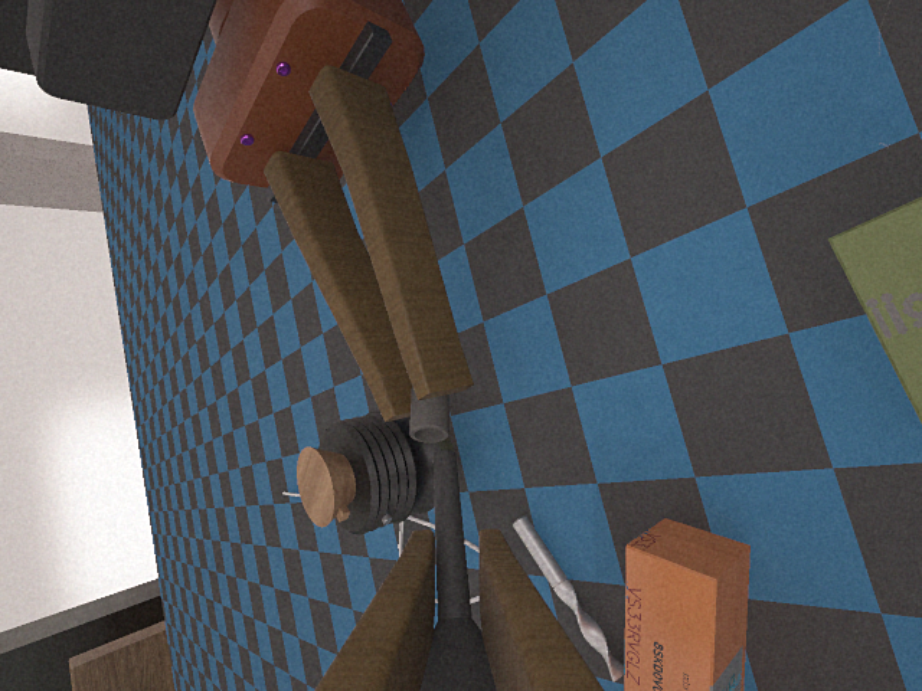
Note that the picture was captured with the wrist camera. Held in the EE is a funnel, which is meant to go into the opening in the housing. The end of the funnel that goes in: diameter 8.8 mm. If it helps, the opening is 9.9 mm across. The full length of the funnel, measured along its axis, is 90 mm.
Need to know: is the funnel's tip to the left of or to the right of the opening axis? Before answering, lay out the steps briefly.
Tip at (444, 454), opening at (429, 435)
Gap along the axis ≈ 8.7 mm
Pushed straight in, it lands at (444, 428)
Its miss has a component of 15.1 px to the right
Scale that way ≈ 3.13 px/mm
Offset = 15.1 / 3.13 = 4.8 mm
Answer: Right
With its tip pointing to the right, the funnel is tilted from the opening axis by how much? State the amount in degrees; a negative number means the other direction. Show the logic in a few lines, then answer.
Tip at (444, 454)
50 mm back along its center line: (456, 642)
If it were straight, that would be at (443, 643)
The difference has a component of 12.5 px to the right
At about 4.01 px/mm, that's 12.5 / 4.01 = 3.1 mm
Its tail end leans asin(3.1 / 50) = 4° that way, so its tip points to the left
Answer: -4
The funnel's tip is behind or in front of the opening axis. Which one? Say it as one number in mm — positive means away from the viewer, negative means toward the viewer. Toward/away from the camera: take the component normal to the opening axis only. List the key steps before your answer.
Tip at (444, 454), opening at (429, 435)
Gap along the axis ≈ 8.7 mm
Pushed straight in, it lands at (444, 428)
Its miss has a component of 6.3 px toward the viewer
Scale that way ≈ 1.34 px/mm
Offset = 6.3 / 1.34 = 4.7 mm
Answer: -4.7
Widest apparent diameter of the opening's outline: 31 px
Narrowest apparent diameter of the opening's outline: 13 px
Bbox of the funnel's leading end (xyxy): [433, 450, 455, 459]
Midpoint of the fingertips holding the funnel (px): (457, 570)
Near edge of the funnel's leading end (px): (444, 450)
